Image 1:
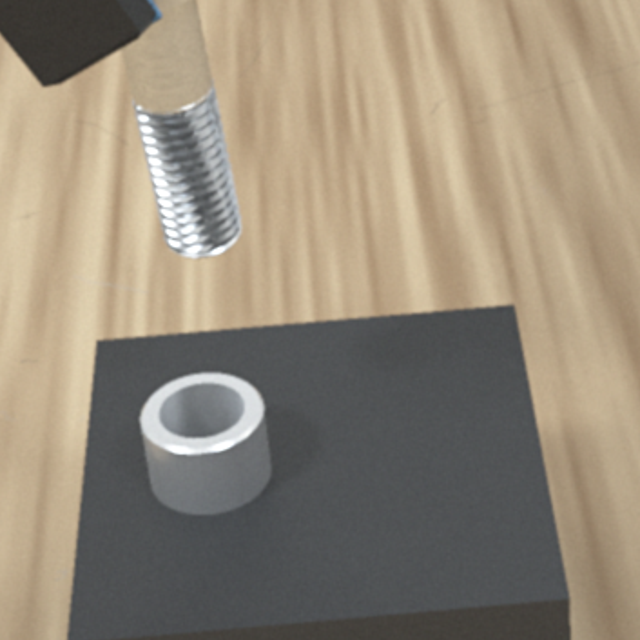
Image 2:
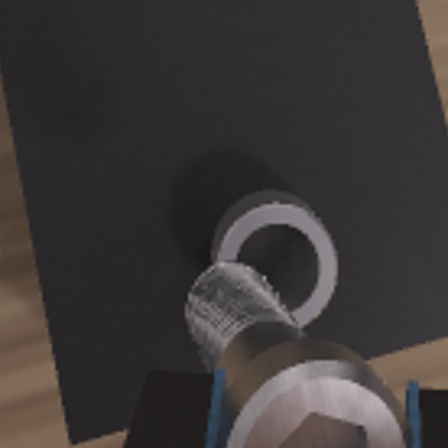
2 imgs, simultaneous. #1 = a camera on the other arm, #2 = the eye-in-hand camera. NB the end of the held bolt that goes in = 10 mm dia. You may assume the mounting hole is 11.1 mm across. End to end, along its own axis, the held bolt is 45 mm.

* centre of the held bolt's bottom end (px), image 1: (204, 234)
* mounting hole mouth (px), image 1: (201, 410)
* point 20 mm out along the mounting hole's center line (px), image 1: (183, 283)
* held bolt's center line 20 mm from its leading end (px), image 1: (176, 105)
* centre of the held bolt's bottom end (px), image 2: (228, 306)
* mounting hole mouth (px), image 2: (277, 268)
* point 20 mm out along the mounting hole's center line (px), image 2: (295, 308)
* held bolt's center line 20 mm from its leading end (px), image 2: (262, 365)
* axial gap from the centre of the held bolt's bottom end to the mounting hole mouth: 21.9 mm
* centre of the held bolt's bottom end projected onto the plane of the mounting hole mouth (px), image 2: (217, 262)
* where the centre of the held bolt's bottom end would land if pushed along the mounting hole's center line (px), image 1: (222, 372)

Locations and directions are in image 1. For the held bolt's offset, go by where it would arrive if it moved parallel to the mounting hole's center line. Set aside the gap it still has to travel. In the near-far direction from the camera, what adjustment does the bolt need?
Move it nearer the camera.

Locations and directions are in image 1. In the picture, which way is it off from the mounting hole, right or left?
right

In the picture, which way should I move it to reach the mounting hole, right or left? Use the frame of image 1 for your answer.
left

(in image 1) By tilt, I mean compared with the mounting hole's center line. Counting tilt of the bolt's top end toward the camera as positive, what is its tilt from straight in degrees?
5°

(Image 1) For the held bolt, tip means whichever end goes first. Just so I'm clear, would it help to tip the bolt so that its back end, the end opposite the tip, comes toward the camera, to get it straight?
No

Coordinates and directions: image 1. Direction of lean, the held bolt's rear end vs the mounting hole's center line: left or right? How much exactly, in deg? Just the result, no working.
4° left
